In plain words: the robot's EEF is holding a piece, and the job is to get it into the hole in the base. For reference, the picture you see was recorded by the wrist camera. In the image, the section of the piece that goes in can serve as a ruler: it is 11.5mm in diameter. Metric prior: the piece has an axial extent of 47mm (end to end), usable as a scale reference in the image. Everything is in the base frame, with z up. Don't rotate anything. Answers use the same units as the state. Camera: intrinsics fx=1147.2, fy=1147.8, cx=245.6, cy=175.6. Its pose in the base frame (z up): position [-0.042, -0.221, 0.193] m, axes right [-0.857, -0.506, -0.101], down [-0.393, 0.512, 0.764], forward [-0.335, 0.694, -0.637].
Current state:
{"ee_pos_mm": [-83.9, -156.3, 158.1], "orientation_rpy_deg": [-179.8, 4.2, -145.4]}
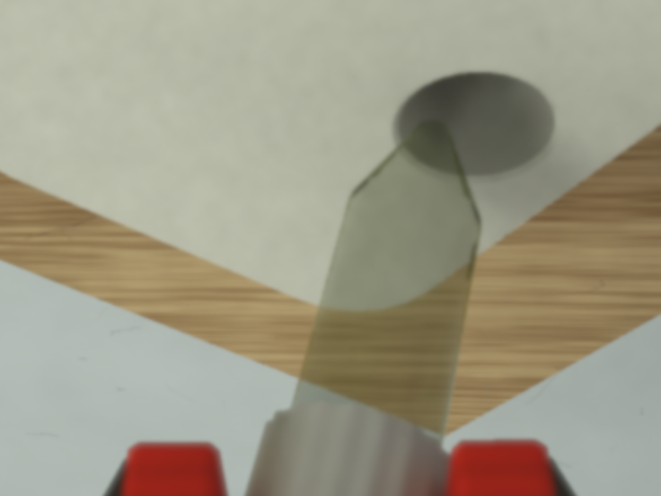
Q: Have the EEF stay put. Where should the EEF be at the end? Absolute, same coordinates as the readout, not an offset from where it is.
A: [-83.9, -156.3, 158.1]
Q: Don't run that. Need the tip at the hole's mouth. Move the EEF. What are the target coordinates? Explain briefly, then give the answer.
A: Now at [-83.9, -156.3, 158.1]
Move by [-4.5, -0.6, -2.1]
x: -83.9 - 4.5 = -88.4
y: -156.3 - 0.6 = -156.9
z: 158.1 - 2.1 = 156.0
Answer: [-88.4, -156.9, 156.0]
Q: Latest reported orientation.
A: [-179.8, 4.2, -145.4]
